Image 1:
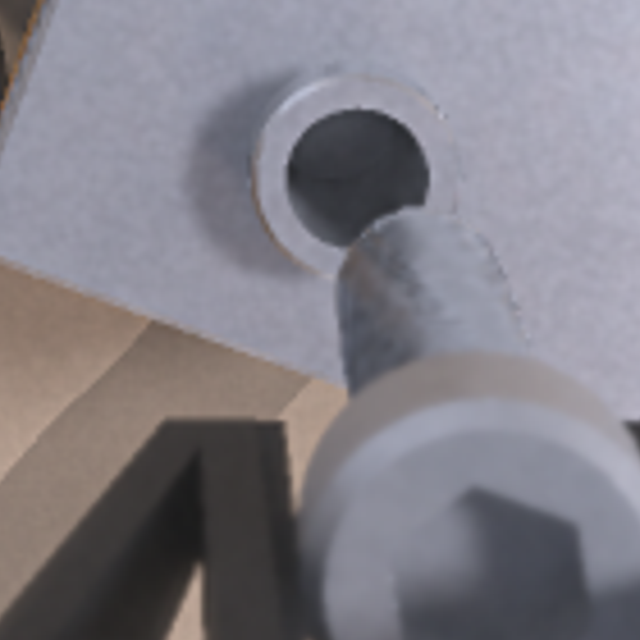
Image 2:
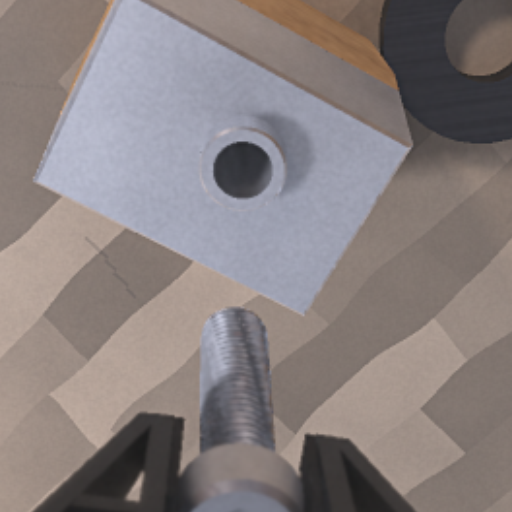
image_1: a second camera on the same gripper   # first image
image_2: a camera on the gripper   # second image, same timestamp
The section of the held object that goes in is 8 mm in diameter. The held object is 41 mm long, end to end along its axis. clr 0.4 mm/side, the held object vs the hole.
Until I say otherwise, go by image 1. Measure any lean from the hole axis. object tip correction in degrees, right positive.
-2.0
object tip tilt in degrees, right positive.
2.0
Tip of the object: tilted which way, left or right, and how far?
2.0° to the right
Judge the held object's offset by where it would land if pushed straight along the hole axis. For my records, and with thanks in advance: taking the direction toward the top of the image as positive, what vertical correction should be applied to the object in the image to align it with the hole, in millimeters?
-3.2 mm
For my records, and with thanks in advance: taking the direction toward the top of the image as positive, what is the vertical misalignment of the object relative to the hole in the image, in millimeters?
+3.2 mm
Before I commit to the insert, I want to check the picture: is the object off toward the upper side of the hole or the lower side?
It's off toward the upper side in the picture.
